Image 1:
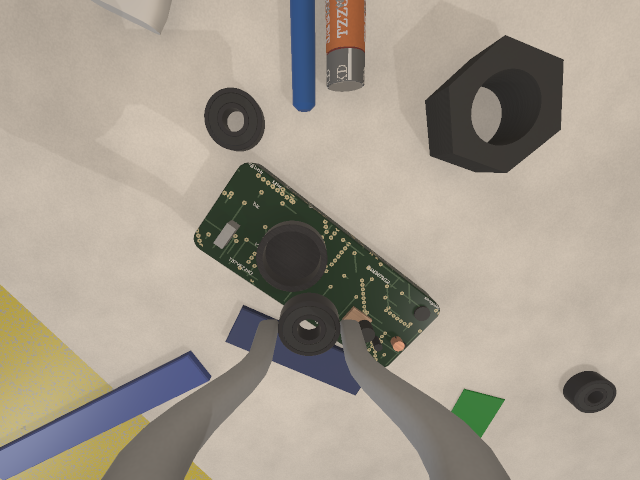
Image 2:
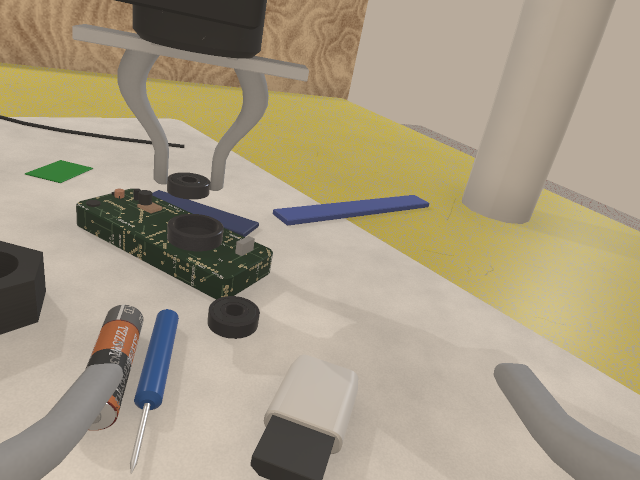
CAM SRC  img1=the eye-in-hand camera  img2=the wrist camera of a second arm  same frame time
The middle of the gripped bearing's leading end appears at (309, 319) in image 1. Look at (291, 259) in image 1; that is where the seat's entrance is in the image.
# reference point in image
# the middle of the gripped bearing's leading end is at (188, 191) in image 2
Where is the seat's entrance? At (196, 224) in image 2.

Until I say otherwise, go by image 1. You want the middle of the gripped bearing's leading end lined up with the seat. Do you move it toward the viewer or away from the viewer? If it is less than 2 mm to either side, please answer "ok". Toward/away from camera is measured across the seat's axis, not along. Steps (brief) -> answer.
Image 1: leading end at (309, 319), seat at (291, 259)
Image 2: leading end at (188, 191), seat at (196, 224)
Let g be the gap along the axis, d the offset away from image 1's camera, and s the offset to the right in image 1
s ≈ 8.9 mm
In image 1 it looks 21.2 mm out along the axis: 0.33 g + 0.94 d - 0.12 s = 21.2
In image 2 it looks 18.1 mm out along the axis: 0.9 g + 0.43 d + 0.07 s = 18.1
Solving: g = 9.7 mm, d = 20.3 mm
Answer: toward

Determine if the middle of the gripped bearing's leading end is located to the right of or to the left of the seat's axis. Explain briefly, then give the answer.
Leading end at (309, 319), seat at (291, 259)
Gap along the axis ≈ 9.8 mm
Pushed straight in, it lands at (309, 307)
Its miss has a component of 21.8 px to the right
Scale that way ≈ 2.44 px/mm
Offset = 21.8 / 2.44 = 8.9 mm
Answer: right

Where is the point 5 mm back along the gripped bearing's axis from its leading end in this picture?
(309, 326)

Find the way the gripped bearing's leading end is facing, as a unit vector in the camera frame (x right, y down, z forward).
[-0.01, -0.28, 0.96]

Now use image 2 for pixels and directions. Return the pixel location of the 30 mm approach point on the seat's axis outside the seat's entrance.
(200, 170)

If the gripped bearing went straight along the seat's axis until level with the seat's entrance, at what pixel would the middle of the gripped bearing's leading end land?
(187, 207)
